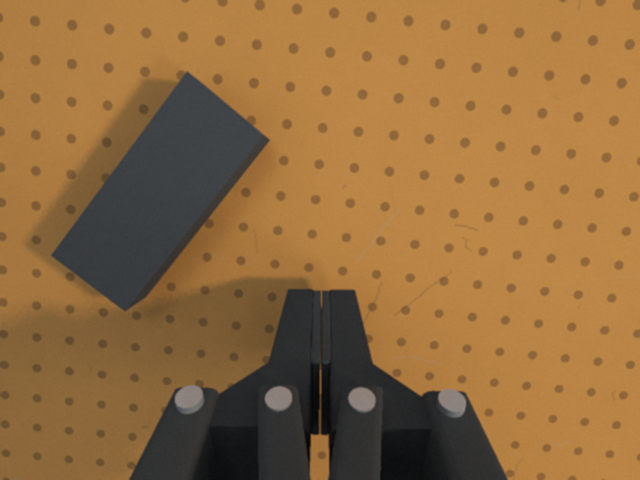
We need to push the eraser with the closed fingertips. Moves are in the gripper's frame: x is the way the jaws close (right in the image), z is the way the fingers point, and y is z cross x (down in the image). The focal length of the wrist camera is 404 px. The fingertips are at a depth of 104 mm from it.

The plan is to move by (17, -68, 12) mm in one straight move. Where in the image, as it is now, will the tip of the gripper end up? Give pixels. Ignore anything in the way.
(411, 25)

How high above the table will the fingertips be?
21 mm

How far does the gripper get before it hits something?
All the way
